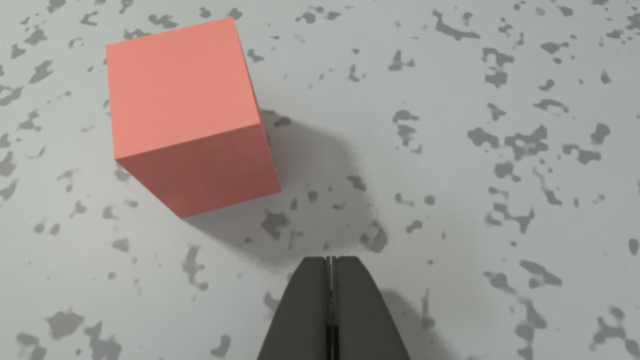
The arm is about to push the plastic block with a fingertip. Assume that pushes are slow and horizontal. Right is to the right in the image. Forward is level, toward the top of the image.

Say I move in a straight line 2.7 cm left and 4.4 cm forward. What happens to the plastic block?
It slides, and turns counterclockwise by about 30° (seen from above).
